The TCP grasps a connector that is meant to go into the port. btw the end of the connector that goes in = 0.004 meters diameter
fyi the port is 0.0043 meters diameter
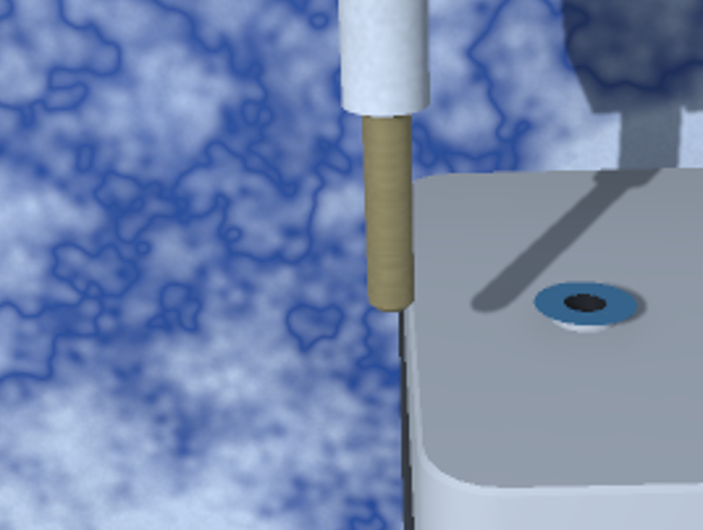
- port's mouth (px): (585, 303)
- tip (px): (391, 305)
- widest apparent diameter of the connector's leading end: 32 px
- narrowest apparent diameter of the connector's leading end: 14 px
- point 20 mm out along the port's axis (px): (592, 108)
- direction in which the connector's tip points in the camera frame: [0.03, 0.93, 0.36]
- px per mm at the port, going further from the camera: 4.4
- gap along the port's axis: 7 mm

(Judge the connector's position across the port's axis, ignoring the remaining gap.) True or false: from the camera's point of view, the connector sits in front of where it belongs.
True
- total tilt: 0.4°
